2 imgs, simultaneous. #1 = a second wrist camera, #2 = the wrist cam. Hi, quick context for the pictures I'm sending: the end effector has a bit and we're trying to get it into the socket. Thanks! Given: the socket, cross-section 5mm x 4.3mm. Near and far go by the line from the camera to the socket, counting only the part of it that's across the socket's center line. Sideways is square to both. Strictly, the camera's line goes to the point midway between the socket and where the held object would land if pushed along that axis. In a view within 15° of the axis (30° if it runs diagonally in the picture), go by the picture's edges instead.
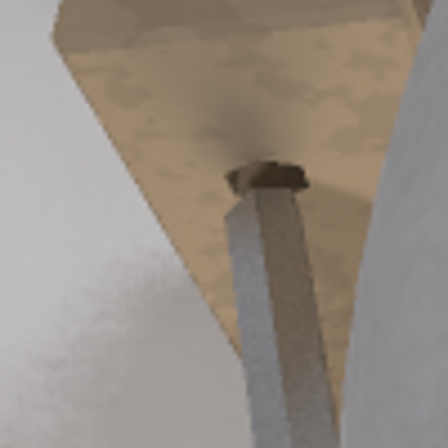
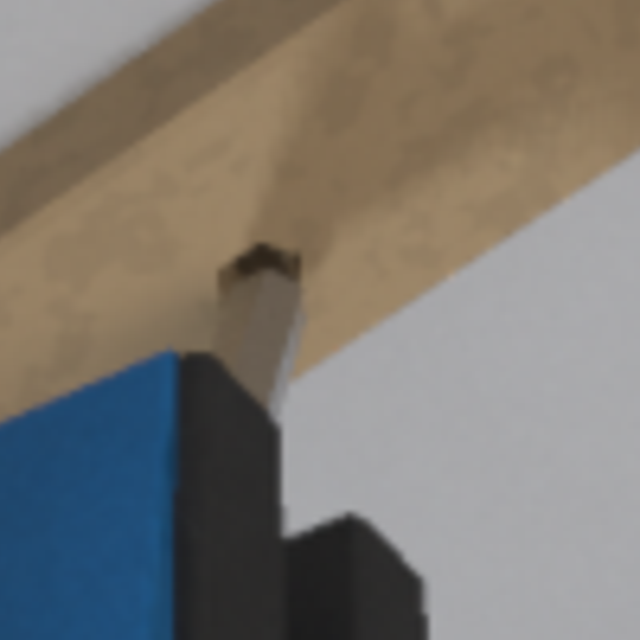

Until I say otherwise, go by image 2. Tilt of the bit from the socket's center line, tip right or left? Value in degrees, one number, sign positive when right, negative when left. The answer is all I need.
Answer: 21

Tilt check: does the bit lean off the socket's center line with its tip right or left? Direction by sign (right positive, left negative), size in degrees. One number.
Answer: 21

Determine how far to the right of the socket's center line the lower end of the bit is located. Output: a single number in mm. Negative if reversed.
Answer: 0.0

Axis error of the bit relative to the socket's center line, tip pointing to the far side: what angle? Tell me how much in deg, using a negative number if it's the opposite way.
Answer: 15

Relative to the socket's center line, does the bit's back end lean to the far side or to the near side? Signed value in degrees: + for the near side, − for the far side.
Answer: 15
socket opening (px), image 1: (267, 180)
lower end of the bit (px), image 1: (262, 212)
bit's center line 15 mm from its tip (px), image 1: (295, 425)
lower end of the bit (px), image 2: (269, 302)
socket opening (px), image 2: (259, 281)
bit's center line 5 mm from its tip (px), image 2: (253, 353)
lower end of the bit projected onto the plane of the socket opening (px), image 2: (259, 281)
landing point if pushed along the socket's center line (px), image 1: (267, 180)
